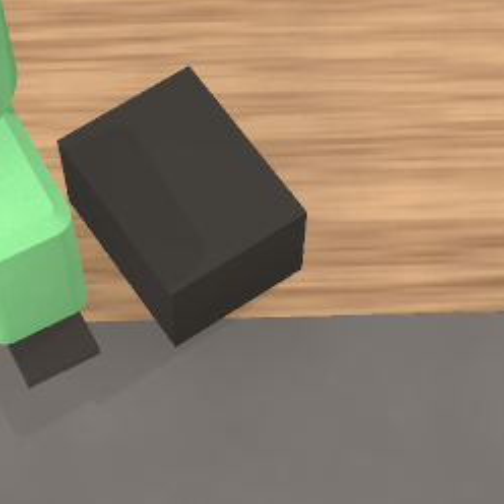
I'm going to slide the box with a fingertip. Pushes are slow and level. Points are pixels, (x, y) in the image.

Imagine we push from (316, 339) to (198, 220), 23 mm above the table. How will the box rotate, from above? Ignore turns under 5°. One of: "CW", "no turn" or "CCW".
no turn
